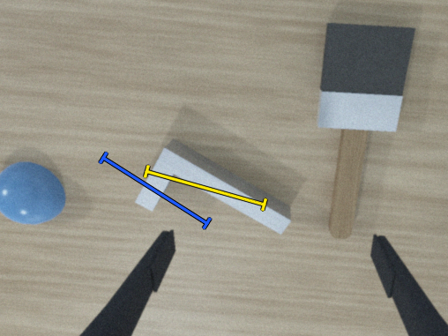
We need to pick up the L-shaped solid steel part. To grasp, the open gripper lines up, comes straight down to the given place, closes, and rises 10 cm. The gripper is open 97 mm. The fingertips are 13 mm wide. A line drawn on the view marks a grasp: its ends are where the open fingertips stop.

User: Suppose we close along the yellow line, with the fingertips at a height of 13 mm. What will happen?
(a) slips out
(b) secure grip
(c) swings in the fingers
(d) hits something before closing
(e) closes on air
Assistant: d
